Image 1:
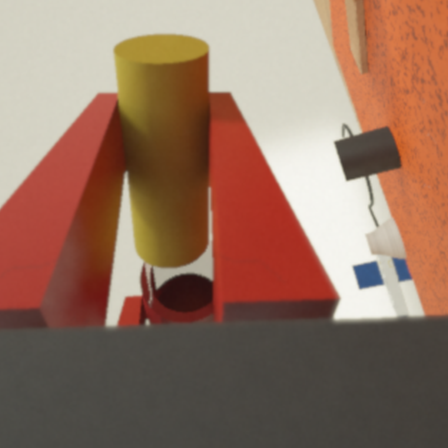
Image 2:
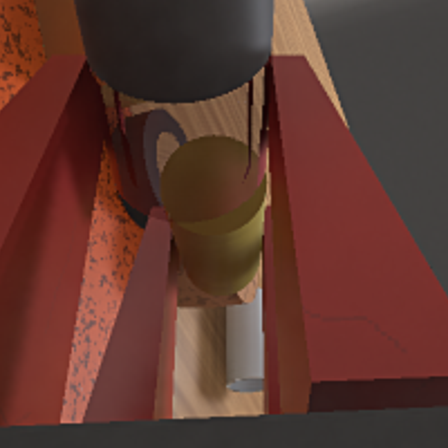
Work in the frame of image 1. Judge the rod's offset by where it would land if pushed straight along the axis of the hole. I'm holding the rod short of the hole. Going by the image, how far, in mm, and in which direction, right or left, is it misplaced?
2.8 mm, left
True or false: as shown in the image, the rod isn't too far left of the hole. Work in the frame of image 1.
False
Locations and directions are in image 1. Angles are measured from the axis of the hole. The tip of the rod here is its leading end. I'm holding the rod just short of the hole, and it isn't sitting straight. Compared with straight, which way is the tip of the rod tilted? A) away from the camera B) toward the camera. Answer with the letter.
B
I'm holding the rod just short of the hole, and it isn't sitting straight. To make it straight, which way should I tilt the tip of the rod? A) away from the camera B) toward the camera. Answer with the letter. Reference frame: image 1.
A
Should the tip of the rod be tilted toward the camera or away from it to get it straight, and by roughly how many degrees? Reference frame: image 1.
Away from the camera, 17°
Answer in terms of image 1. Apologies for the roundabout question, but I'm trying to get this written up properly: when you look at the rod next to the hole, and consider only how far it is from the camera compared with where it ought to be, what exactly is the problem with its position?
It's too far from the camera
